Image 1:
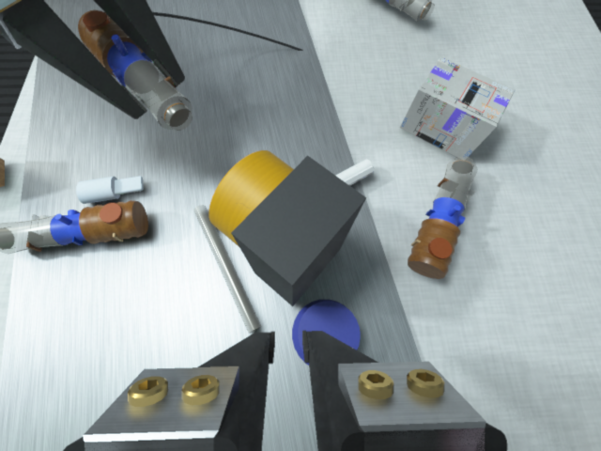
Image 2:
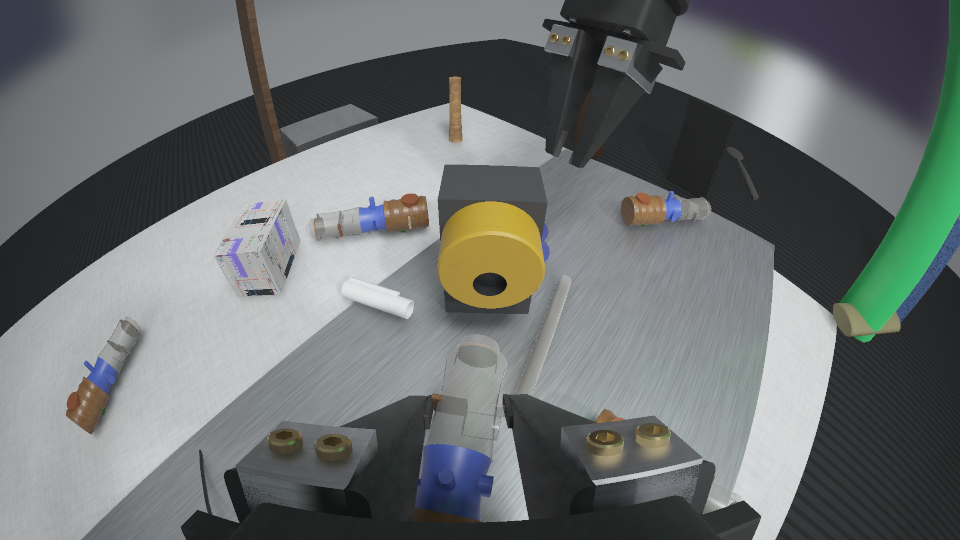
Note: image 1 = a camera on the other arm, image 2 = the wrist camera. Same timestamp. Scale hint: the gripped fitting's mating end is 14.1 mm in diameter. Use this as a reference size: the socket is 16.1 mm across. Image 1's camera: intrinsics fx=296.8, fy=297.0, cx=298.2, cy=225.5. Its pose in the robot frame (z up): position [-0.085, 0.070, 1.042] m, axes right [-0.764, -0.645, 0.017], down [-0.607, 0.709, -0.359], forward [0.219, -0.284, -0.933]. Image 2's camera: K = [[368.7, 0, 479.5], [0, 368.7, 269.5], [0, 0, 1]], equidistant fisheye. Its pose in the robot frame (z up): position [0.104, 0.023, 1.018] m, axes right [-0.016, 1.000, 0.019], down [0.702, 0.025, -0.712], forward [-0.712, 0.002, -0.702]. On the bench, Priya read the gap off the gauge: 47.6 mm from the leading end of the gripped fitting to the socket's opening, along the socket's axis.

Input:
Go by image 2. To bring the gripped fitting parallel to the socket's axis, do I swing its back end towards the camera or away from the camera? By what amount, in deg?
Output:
0 deg
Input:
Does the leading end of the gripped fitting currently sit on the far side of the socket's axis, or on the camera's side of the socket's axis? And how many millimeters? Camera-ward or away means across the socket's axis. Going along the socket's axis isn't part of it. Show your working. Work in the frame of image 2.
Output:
Image 2: leading end at [479, 345], socket at [489, 284]
Image 1: leading end at [181, 119], socket at [245, 193]
Let g be the gap along the axis, d the offset away from image 2's camera, and s the offset to the right in image 2
s ≈ -3.9 mm
In image 2 it looks 21.0 mm out along the axis: 0.73 g + 0.68 d + 0.01 s = 21.0
In image 1 it looks 50.9 mm out along the axis: 0.91 g - 0.4 d + 0.12 s = 50.9
Solving: g = 47.6 mm, d = -20.2 mm
=> camera's side, 20.2 mm
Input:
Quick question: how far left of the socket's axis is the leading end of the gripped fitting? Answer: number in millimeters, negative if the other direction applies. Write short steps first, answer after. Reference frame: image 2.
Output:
Leading end at [479, 345], socket at [489, 284]
Gap along the axis ≈ 47.6 mm
Pushed straight in, it lands at [481, 252]
Its miss has a component of 8.7 px left
Scale that way ≈ 2.22 px/mm
Offset = 8.7 / 2.22 = 3.9 mm
=> +3.9
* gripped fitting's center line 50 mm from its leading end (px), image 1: [133, 67]
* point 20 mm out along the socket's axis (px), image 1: [220, 173]
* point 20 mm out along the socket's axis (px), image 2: [489, 318]
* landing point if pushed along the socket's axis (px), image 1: [245, 169]
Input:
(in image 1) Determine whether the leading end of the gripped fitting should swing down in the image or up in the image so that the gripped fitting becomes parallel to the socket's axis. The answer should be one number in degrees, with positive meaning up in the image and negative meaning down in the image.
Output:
+8
